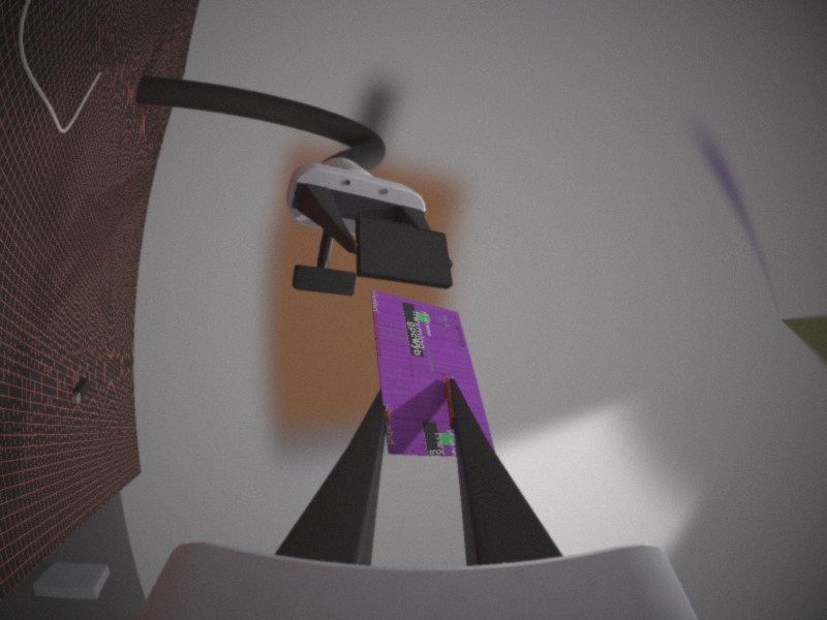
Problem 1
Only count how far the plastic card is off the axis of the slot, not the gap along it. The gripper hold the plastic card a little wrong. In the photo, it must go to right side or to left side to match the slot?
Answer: Left side
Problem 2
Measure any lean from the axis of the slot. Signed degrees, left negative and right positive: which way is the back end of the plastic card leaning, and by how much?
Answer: +4°
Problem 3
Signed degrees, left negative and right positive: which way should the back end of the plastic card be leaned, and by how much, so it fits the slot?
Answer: -4°
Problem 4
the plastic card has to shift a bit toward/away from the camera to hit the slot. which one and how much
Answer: away, 6.8 mm
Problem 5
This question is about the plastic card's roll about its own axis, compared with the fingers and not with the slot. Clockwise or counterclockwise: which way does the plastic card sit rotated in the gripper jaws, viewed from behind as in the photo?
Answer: Clockwise
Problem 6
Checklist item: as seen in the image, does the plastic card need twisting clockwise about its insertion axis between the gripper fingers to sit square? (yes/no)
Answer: No
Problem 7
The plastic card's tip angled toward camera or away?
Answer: away
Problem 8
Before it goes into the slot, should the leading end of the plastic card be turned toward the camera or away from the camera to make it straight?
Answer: toward
